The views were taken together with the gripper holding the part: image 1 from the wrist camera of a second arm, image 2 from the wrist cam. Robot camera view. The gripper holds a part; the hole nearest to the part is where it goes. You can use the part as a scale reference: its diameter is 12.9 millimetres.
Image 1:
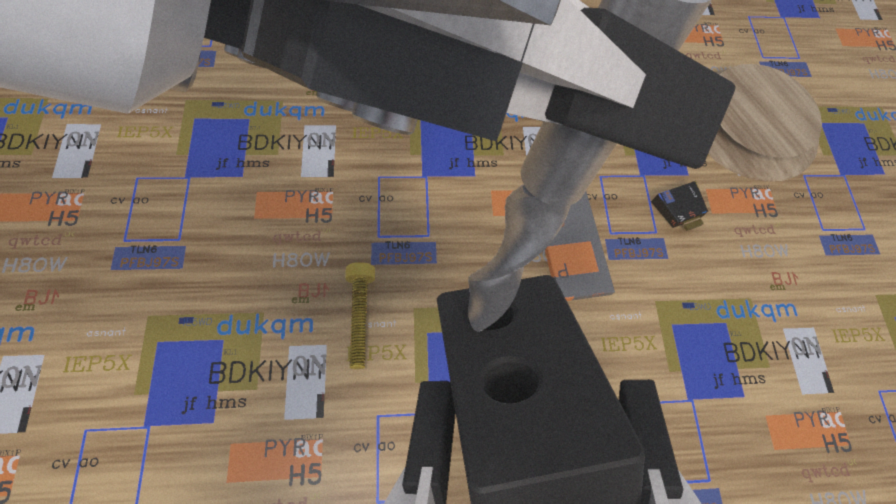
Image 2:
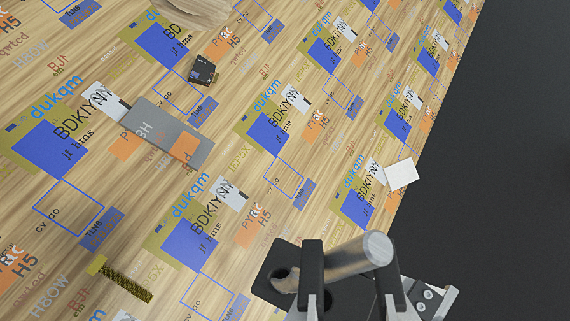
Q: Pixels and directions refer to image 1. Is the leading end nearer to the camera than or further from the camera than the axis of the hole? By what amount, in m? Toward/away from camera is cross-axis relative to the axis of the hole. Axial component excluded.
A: nearer, 0.002 m
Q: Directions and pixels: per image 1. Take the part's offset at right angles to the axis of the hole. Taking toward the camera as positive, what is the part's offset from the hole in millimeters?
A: 2 mm
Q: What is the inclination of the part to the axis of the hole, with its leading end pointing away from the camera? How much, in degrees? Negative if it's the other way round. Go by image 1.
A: 26
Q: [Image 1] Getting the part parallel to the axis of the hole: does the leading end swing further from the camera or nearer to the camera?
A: nearer
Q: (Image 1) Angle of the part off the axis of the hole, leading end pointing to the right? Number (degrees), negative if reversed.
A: -18
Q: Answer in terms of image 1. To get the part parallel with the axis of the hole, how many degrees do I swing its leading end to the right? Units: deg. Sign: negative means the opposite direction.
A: 18
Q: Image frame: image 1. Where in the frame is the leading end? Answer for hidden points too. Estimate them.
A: (478, 310)
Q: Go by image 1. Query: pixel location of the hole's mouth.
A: (490, 312)
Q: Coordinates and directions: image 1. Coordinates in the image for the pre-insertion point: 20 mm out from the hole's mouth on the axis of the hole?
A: (483, 251)
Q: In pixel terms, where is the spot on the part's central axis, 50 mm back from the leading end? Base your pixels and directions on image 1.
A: (542, 197)
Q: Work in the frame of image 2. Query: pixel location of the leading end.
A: (279, 285)
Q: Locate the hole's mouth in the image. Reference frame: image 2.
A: (279, 279)
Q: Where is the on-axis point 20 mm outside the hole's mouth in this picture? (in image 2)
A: (273, 275)
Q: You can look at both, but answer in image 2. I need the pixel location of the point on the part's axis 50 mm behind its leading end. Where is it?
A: (318, 270)
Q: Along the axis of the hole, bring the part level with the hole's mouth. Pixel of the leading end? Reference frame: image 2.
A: (280, 286)
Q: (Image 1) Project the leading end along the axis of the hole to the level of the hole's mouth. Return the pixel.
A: (479, 318)
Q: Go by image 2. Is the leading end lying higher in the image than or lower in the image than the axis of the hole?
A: lower
